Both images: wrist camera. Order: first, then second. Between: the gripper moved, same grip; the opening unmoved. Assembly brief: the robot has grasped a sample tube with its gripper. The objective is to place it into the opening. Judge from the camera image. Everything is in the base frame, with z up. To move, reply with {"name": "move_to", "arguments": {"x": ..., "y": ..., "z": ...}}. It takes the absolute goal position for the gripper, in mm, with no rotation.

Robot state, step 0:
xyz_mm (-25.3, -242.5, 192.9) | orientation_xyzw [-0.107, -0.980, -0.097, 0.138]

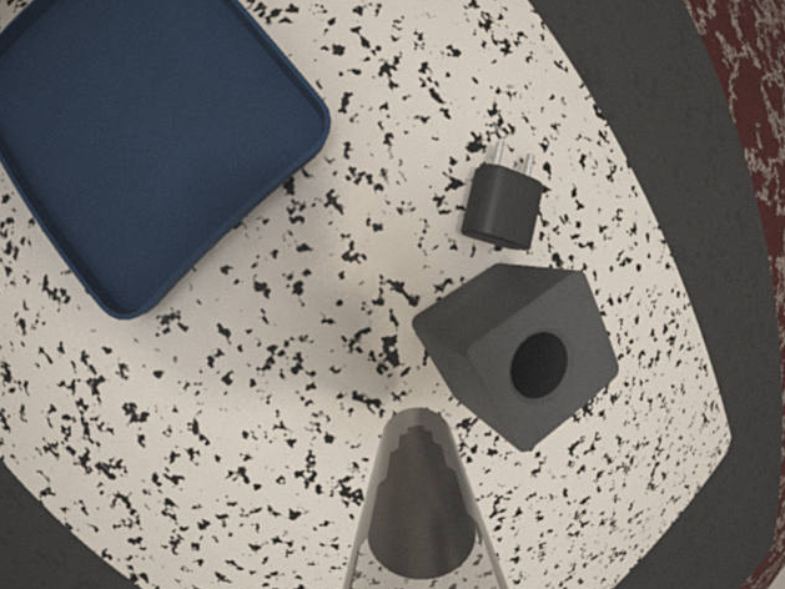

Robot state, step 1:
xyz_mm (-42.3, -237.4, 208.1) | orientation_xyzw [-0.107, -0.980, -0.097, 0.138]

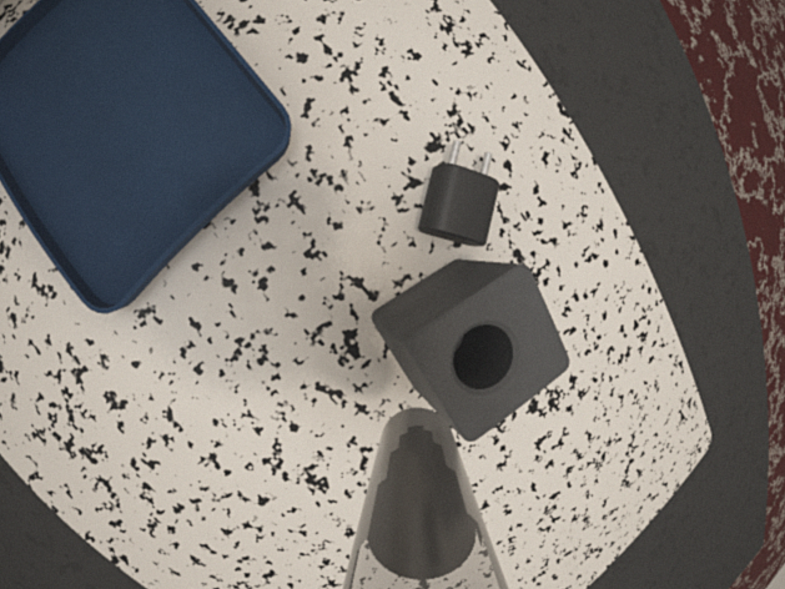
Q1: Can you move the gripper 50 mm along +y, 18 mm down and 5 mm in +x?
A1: {"name": "move_to", "arguments": {"x": -37.3, "y": -187.4, "z": 190.1}}
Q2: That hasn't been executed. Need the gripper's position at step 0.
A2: (-25.3, -242.5, 192.9)
